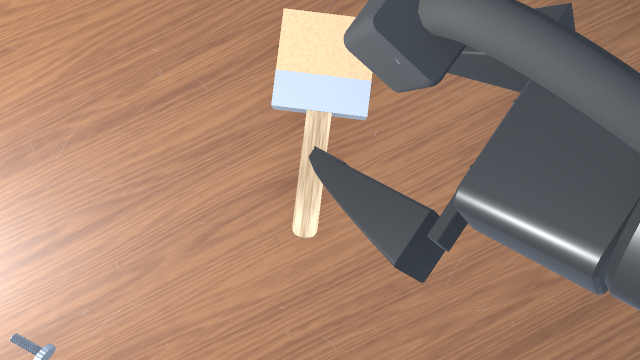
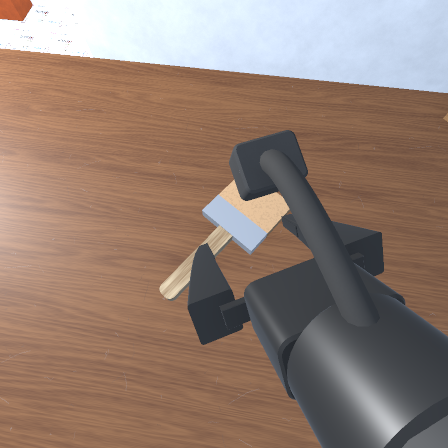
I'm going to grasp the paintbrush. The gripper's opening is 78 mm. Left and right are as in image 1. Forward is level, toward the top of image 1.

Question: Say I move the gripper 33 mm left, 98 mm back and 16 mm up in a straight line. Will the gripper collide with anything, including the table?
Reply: No
